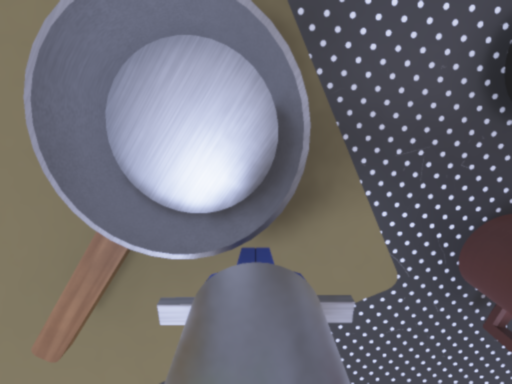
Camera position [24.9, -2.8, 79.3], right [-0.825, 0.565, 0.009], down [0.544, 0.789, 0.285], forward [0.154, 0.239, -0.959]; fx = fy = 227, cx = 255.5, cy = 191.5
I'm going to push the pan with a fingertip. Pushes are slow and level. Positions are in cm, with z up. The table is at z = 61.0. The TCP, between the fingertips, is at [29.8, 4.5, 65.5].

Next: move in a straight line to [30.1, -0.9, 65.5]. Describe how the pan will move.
It slides along with almost no turn.

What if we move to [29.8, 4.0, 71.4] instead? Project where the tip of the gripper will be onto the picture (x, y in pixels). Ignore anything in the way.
[250, 324]

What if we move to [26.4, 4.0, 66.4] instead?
[296, 231]

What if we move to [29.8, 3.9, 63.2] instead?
[250, 235]

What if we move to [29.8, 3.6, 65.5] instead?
[247, 247]

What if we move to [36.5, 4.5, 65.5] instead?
[181, 301]

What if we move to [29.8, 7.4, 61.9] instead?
[273, 258]
